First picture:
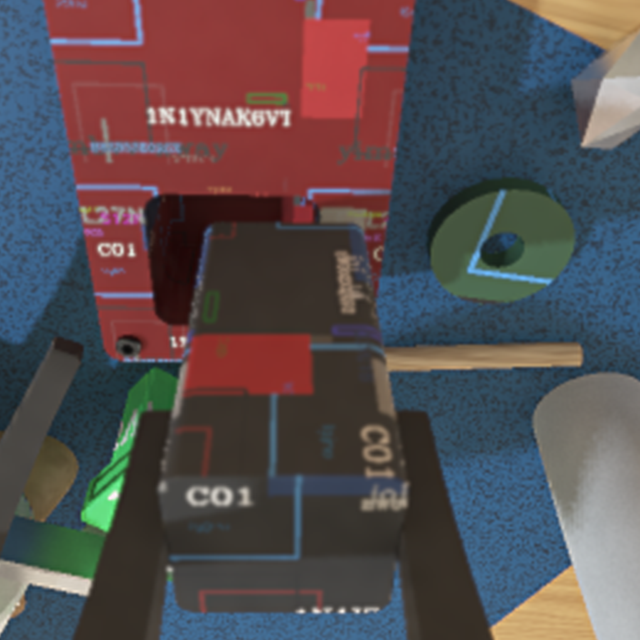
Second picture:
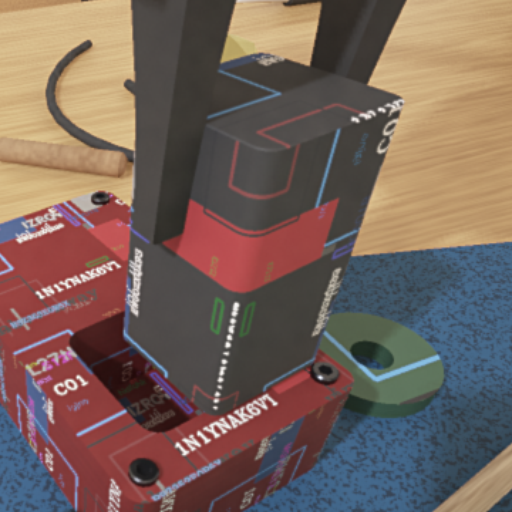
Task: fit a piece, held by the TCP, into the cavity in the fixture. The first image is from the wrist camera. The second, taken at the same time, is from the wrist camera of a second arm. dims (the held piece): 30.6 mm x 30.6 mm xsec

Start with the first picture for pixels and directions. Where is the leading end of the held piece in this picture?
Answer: x=285, y=284
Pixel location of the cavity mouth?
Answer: x=233, y=265
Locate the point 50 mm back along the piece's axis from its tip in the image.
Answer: x=283, y=511
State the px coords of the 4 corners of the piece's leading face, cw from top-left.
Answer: x=204, y=221, x=365, y=221, x=356, y=341, x=213, y=340
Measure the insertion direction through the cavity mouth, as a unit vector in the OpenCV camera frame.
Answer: [-0.01, -0.55, 0.84]
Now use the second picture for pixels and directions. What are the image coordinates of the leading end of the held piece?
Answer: x=215, y=346
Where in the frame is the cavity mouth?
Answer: x=166, y=354
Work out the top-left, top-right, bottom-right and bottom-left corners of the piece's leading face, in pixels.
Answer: x=118, y=334, x=218, y=287, x=320, y=360, x=212, y=421
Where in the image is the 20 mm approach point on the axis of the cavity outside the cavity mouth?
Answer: x=177, y=283
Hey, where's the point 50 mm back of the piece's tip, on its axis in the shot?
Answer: x=258, y=128
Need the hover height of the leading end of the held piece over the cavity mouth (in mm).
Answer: 1 mm
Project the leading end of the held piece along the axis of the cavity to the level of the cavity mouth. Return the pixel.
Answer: x=215, y=348
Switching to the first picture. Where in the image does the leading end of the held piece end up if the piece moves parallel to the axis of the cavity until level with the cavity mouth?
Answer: x=285, y=282
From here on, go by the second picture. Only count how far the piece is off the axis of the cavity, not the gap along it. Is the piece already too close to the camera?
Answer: No
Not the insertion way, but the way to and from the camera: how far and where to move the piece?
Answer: 5 mm closer to the camera
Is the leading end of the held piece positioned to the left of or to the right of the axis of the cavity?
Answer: Right
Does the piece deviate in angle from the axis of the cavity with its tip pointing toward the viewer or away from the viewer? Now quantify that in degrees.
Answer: Toward, 1°
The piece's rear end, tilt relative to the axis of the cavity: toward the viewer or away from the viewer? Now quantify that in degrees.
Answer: Away, 1°
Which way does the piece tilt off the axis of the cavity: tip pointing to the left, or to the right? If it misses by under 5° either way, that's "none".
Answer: none
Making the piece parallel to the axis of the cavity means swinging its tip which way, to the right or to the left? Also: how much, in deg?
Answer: Left, 1°
